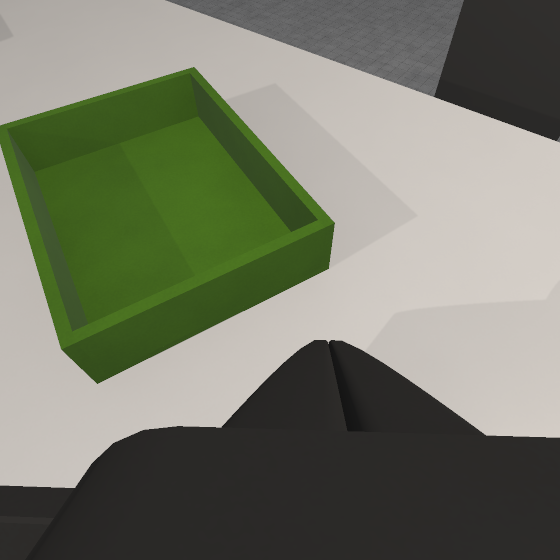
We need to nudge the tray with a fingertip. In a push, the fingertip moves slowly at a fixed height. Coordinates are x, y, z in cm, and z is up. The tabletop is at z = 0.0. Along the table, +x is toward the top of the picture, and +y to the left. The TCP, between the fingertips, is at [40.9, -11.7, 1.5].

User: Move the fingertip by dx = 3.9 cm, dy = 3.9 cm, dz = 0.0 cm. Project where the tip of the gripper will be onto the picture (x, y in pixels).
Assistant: [205, 256]

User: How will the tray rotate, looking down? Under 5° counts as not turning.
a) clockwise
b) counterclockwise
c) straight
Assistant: c

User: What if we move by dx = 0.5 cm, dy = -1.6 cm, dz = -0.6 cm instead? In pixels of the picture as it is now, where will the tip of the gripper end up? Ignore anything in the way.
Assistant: [376, 354]

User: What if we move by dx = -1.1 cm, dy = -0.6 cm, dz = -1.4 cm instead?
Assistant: [344, 414]
